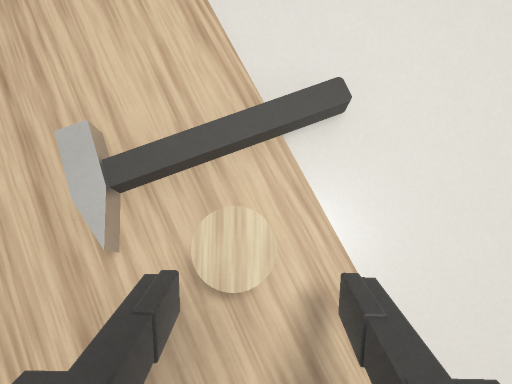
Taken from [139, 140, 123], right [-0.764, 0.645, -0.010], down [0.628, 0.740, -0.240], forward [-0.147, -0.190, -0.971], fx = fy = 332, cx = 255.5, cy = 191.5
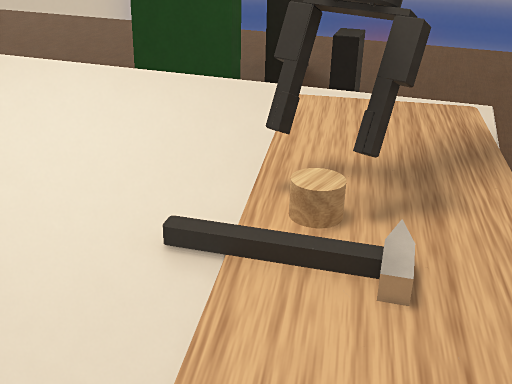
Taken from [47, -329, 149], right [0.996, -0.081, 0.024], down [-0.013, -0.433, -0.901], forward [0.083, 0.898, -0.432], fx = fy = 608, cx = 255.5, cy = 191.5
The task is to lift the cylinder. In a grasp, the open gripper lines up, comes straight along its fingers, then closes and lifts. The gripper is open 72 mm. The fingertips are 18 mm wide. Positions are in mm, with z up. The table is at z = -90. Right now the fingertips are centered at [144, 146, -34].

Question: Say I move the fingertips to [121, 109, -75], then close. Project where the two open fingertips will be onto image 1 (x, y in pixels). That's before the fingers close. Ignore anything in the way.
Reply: [188, 213] and [308, 215]

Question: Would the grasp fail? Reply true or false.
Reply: false
